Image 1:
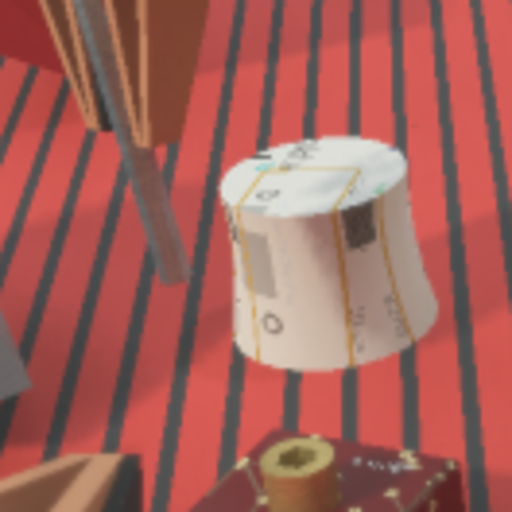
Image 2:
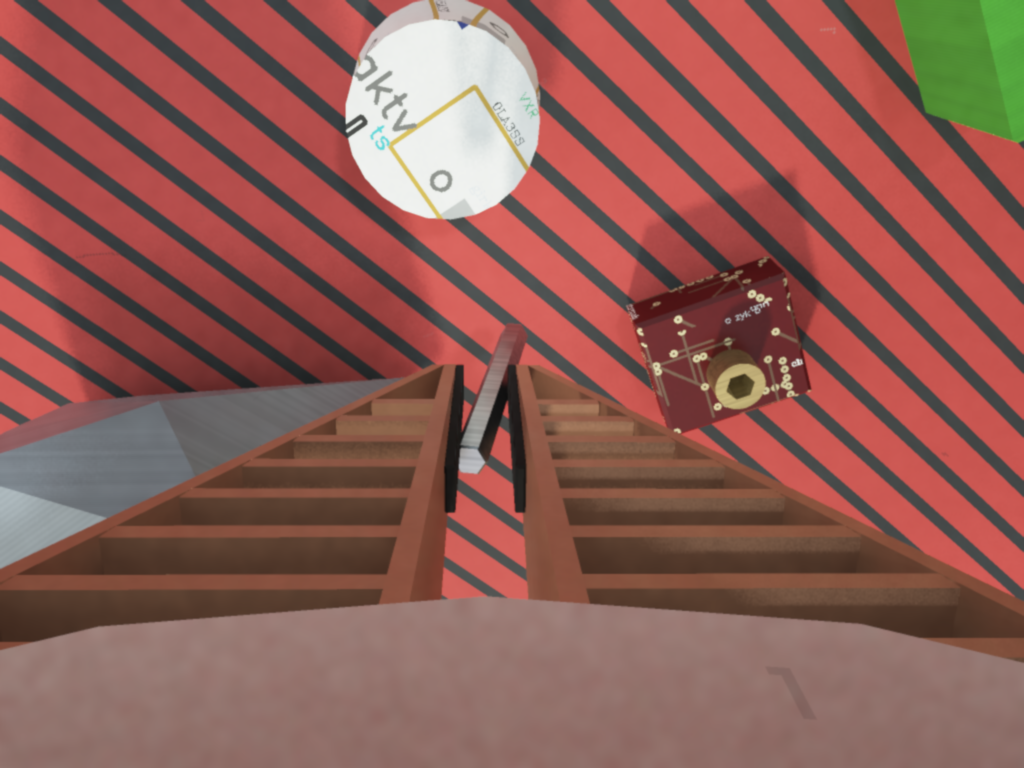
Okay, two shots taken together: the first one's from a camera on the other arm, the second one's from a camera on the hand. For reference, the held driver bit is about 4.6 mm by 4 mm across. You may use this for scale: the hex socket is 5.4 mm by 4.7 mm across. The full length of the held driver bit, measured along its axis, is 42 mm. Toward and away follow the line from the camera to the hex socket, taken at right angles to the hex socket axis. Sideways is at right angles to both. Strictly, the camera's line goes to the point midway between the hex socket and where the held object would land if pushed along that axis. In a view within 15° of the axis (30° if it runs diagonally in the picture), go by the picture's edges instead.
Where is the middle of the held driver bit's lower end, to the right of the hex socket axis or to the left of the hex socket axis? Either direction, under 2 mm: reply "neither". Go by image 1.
left
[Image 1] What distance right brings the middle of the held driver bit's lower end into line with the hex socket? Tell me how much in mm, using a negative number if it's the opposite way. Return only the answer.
11
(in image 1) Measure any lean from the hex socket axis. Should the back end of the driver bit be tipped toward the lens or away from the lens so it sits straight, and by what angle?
Toward the lens, 9°
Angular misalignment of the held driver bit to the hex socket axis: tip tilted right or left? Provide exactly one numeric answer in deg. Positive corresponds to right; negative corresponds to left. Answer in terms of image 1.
5
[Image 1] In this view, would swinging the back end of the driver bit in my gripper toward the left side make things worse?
Yes
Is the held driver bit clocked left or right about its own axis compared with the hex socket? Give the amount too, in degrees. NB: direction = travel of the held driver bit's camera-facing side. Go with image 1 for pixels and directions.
left, 21 deg
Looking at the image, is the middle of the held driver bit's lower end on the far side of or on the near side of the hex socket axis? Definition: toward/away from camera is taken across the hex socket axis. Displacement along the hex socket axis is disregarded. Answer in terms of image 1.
far side
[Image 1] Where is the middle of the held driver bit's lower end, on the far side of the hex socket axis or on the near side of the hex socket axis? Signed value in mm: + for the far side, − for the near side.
42
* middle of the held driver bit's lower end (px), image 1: [177, 281]
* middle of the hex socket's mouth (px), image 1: [297, 457]
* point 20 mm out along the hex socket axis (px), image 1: [271, 314]
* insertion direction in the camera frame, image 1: [0.11, 0.84, 0.54]
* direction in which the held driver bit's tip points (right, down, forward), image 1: [0.23, 0.89, 0.40]
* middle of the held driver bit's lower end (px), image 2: [514, 334]
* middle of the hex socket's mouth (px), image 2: [740, 386]
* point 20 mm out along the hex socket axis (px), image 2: [775, 441]
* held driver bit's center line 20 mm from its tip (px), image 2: [496, 385]
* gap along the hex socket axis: 7 mm
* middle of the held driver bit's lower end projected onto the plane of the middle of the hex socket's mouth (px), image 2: [512, 319]
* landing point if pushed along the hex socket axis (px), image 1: [185, 322]
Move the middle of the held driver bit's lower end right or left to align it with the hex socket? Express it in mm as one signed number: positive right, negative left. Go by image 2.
32
